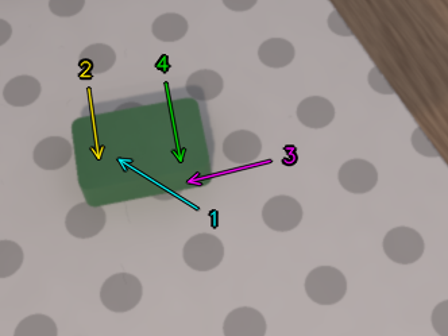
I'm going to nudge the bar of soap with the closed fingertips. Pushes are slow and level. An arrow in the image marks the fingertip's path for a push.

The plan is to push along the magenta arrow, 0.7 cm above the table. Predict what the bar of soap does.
It slides, and turns clockwise by about 20° (seen from above).
